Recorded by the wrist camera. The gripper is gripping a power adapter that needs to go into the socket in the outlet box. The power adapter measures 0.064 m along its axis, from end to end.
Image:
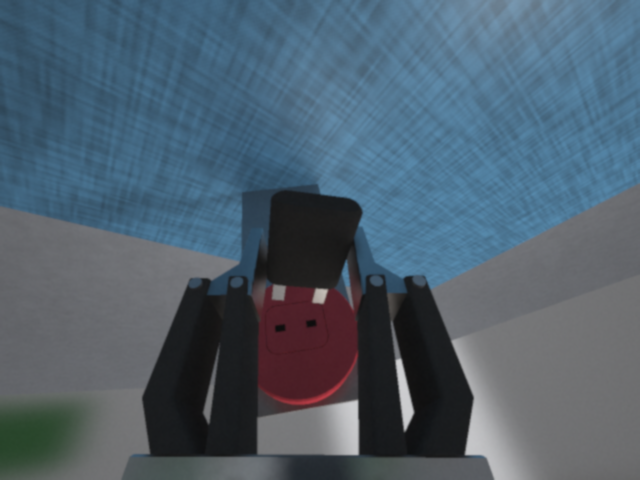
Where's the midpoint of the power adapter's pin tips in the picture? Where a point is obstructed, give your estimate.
(297, 299)
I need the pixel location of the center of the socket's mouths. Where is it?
(295, 325)
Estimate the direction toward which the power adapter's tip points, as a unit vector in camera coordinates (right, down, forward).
[-0.15, 0.75, 0.64]
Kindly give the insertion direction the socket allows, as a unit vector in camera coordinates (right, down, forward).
[0.01, 0.60, 0.80]
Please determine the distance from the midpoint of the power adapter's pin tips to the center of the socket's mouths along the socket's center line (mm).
46.6
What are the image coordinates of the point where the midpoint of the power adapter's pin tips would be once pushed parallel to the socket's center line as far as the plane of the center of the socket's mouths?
(300, 327)
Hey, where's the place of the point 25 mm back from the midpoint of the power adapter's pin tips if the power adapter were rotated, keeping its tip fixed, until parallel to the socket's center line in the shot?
(295, 276)
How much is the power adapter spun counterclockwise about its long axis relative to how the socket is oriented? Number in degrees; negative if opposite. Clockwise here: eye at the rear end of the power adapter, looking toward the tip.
-8.6
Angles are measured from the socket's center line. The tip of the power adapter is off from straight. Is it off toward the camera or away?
toward
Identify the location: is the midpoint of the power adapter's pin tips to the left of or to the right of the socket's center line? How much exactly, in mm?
3.1 mm right
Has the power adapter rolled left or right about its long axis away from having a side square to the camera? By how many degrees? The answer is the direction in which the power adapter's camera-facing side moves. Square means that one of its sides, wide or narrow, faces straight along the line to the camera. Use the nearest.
8.9 degrees right
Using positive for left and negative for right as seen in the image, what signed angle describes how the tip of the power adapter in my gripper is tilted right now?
10.6°
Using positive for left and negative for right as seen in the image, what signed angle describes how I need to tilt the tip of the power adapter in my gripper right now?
-10.6°
